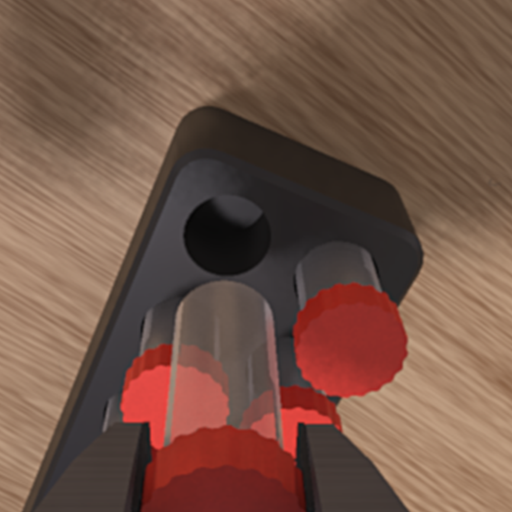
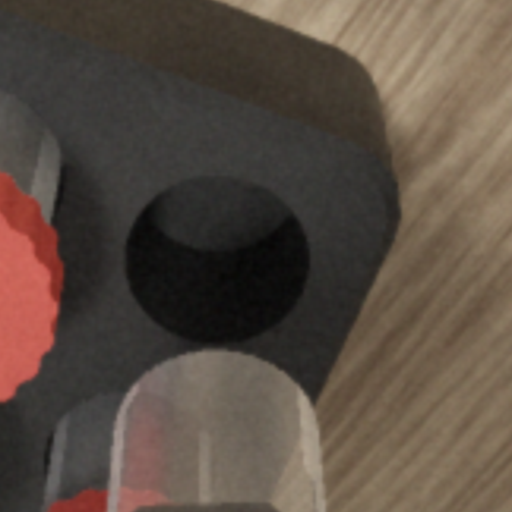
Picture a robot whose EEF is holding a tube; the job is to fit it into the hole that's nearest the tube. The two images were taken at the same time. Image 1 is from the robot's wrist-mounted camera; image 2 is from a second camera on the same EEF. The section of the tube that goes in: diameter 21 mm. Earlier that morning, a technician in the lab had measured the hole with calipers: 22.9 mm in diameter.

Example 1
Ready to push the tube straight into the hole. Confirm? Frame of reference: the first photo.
Yes. It's lined up and straight, so push it straight in.
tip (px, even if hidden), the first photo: (224, 321)
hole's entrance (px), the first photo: (227, 237)
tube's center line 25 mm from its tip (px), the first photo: (223, 387)
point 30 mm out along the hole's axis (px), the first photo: (227, 292)
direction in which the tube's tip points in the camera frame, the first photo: [-0.01, -0.56, 0.83]
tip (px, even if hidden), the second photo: (216, 435)
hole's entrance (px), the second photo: (217, 262)
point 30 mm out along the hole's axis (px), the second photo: (216, 378)
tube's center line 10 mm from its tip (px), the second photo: (216, 487)
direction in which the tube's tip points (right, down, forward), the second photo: [-0.02, -0.56, 0.83]
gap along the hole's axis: 0.0434 m
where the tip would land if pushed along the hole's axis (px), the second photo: (217, 258)
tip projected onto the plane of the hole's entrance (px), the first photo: (224, 236)
